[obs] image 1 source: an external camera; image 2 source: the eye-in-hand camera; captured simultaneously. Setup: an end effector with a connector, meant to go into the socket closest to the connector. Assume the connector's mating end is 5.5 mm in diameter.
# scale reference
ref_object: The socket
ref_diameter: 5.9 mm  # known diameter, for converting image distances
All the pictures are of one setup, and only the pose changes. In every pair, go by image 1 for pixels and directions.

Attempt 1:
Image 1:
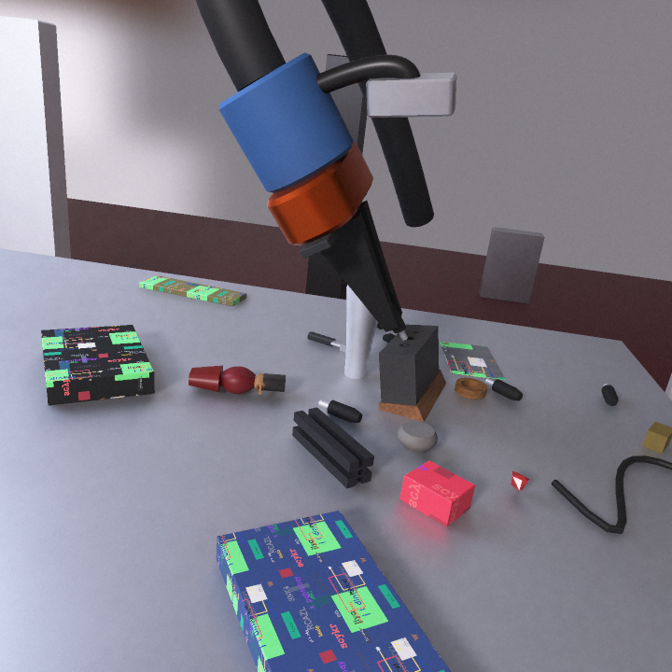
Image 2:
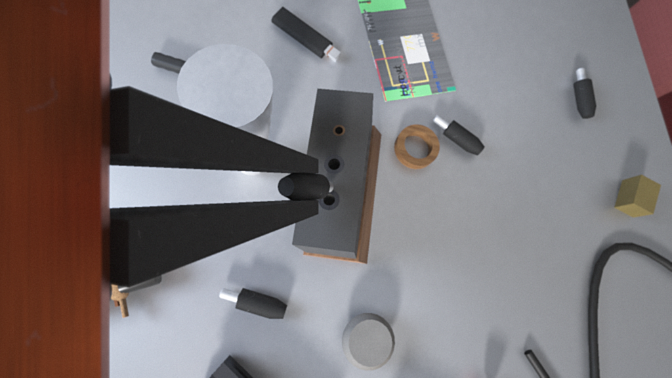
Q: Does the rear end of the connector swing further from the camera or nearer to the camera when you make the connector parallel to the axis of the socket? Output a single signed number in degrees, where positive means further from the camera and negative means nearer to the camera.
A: +11

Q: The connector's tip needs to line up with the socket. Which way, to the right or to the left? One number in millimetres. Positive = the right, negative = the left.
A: -1

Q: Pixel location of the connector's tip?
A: (405, 339)

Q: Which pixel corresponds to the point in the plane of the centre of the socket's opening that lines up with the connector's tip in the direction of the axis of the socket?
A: (405, 343)

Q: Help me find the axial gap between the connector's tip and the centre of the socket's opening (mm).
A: 3 mm

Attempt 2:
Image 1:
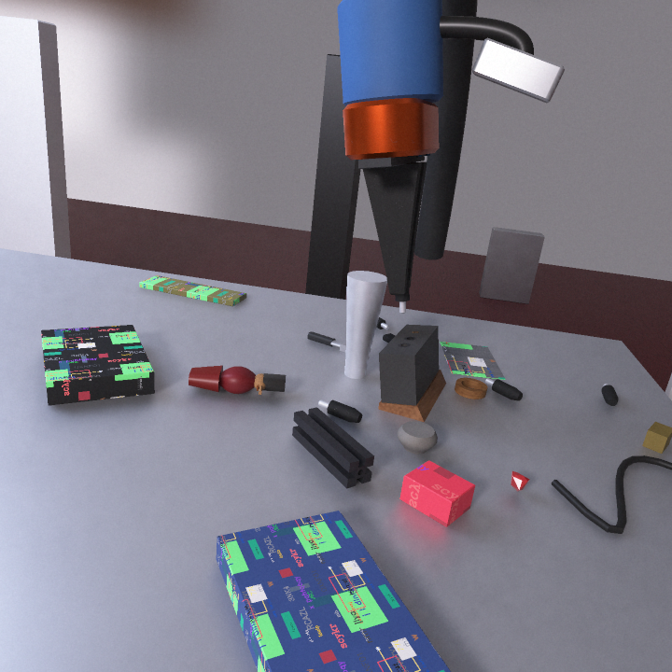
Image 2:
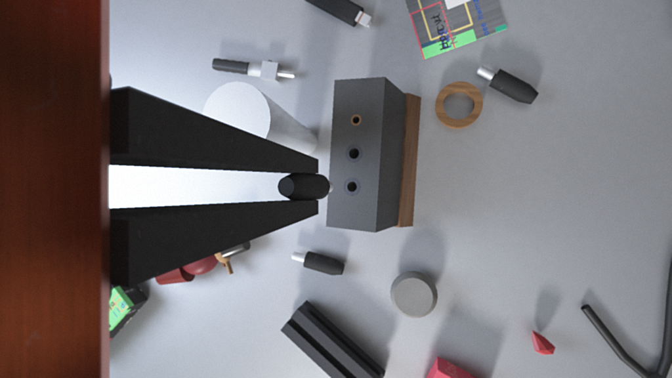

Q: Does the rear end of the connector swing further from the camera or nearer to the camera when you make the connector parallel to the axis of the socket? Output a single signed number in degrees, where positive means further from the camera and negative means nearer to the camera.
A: 0

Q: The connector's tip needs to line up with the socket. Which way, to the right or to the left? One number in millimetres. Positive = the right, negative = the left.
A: 0

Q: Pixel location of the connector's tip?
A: (402, 312)

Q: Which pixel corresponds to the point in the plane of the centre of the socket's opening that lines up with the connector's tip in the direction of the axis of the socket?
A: (404, 345)

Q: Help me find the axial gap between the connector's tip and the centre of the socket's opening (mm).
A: 28 mm

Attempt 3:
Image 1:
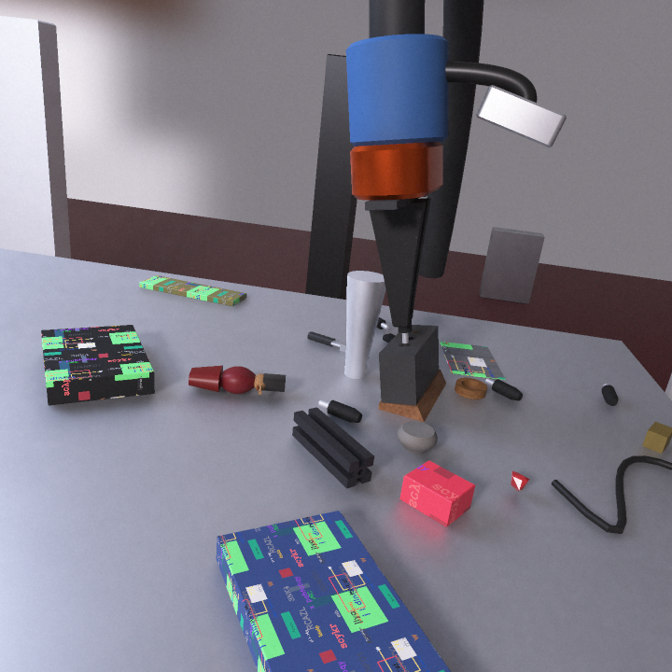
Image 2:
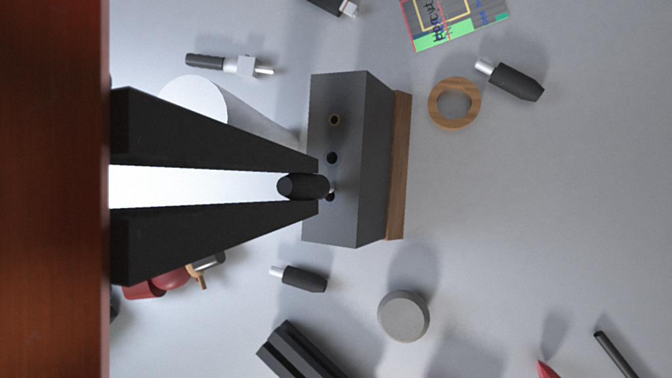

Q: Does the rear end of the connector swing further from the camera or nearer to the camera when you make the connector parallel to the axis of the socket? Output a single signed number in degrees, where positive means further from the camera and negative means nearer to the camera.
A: -1

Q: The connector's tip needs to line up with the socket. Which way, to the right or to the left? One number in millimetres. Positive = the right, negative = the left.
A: -1

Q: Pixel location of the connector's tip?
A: (405, 343)

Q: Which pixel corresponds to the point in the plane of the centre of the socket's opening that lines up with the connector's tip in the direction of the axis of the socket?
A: (405, 343)

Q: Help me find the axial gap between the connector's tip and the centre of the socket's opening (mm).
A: 0 mm

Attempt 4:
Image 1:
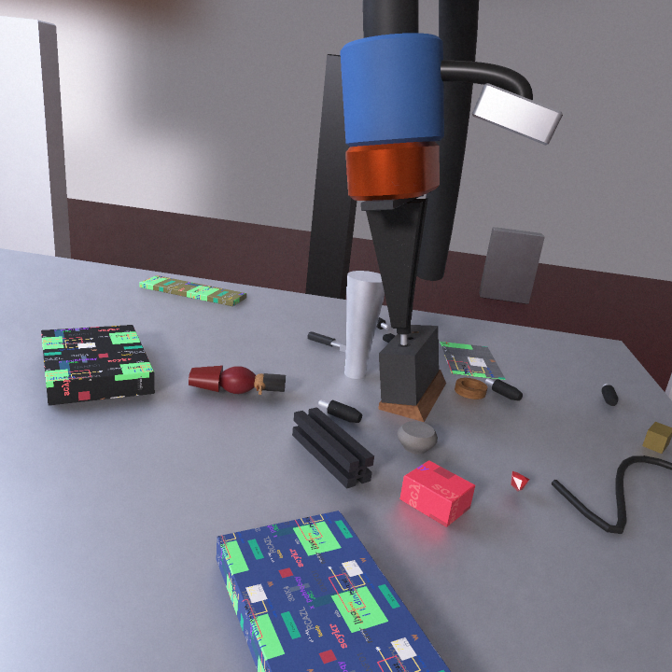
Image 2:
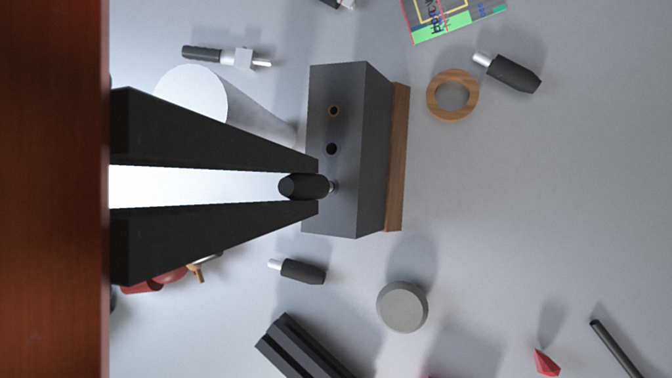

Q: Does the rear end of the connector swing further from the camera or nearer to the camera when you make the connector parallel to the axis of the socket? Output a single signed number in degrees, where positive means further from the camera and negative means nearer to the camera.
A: 0

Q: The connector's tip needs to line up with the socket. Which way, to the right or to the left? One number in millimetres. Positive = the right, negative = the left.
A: 0

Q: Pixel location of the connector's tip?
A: (404, 345)

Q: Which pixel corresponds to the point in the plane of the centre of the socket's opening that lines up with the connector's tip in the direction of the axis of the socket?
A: (404, 345)

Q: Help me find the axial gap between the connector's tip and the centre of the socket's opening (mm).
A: 0 mm
